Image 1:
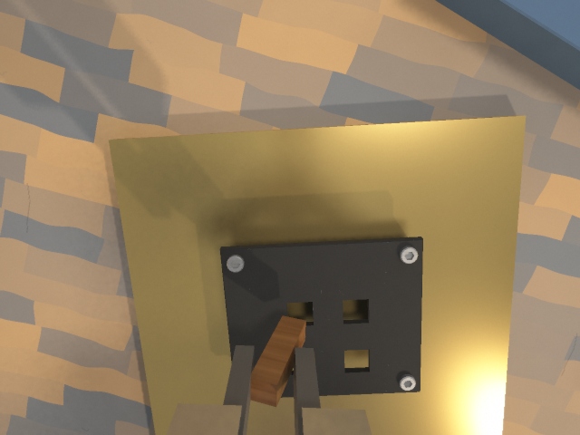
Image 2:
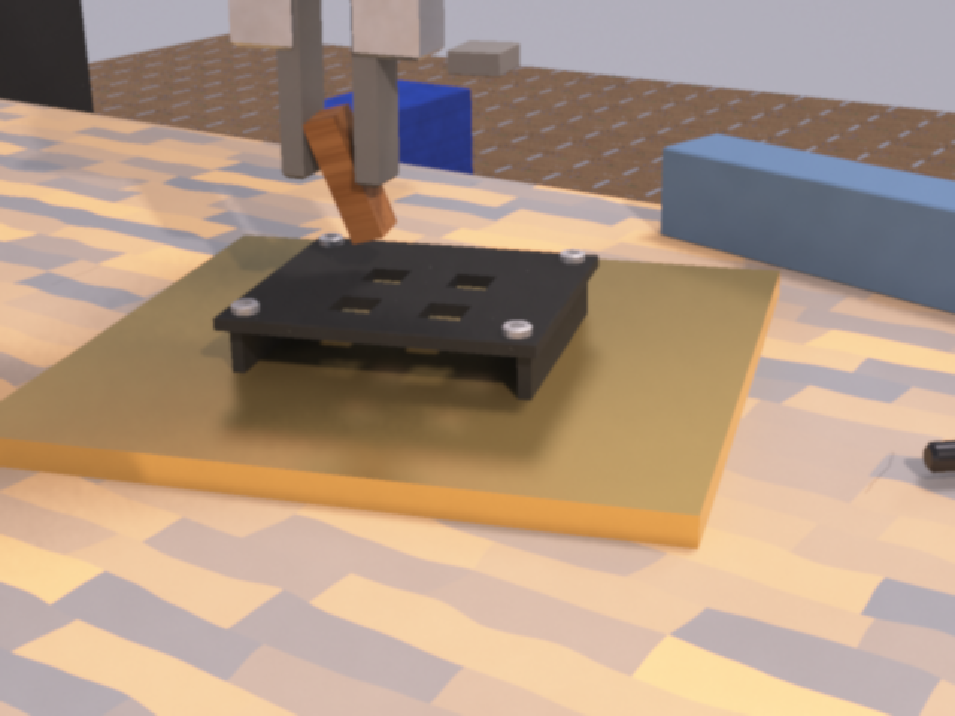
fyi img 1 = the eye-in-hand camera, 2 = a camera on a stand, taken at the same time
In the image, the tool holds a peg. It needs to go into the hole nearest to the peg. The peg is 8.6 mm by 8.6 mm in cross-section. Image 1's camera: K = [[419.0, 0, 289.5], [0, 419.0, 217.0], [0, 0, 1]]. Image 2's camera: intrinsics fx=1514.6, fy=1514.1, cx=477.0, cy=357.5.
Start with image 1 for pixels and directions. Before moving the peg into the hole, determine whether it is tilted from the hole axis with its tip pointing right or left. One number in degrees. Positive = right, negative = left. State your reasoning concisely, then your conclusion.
Tip at (293, 327)
30 mm back along its center line: (263, 390)
If it were straight, that would be at (293, 379)
The difference has a component of 29.9 px left
At about 3.44 px/mm, that's 29.9 / 3.44 = 8.7 mm
Its tail end leans asin(8.7 / 30) = 17° that way, so its tip points right
So: 17
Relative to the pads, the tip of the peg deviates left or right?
right
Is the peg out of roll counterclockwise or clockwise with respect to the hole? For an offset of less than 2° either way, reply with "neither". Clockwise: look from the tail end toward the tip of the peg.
clockwise
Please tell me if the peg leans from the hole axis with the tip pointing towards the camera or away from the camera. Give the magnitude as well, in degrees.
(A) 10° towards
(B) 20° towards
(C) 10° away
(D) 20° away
A
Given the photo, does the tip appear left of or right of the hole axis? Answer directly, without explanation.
left
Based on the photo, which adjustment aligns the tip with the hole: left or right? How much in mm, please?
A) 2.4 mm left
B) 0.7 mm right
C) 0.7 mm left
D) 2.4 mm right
D
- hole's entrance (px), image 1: (300, 314)
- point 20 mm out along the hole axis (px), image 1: (300, 342)
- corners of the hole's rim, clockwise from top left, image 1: (286, 303), (312, 301), (313, 325), (288, 326)
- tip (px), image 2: (375, 233)
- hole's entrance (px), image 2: (386, 275)
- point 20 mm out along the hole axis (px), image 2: (382, 194)
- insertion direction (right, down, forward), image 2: [0.02, 0.93, 0.37]
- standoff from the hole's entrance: 10.4 mm
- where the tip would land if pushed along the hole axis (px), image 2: (377, 274)
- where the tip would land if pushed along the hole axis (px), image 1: (294, 314)
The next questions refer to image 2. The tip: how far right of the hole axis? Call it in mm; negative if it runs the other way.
-2.2
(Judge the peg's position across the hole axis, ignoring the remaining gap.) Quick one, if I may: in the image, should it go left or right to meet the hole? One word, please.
right
